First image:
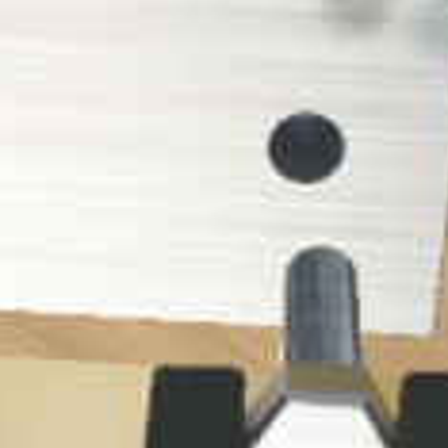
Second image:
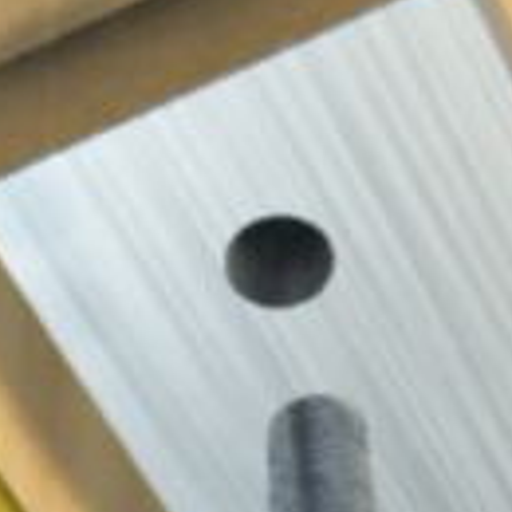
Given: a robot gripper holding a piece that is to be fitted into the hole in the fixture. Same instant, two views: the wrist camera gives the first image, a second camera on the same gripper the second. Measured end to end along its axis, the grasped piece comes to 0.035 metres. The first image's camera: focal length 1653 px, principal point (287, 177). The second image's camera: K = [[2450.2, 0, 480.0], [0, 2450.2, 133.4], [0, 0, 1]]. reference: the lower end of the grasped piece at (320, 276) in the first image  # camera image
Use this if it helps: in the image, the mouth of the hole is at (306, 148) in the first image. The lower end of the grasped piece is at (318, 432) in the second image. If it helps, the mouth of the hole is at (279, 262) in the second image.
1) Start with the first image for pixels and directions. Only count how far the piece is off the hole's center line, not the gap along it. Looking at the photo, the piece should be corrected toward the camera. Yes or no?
Yes
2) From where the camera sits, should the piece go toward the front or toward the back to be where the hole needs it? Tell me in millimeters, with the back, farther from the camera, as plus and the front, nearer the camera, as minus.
-2.8 mm
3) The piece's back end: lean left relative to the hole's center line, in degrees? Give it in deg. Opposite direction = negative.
2
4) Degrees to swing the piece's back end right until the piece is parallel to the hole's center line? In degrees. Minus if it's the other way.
2
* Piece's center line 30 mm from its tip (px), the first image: (320, 427)
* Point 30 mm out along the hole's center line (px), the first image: (312, 263)
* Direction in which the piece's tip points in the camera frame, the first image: [0.02, -0.40, 0.92]
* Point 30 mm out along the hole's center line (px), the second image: (294, 473)
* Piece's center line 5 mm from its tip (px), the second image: (321, 474)
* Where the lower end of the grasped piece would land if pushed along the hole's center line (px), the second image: (301, 240)
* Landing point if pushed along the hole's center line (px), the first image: (313, 168)
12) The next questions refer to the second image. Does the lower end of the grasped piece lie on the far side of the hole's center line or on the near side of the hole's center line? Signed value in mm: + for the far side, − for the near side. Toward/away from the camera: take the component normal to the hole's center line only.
-2.1
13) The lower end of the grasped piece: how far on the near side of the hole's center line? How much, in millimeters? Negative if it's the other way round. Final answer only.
2.1
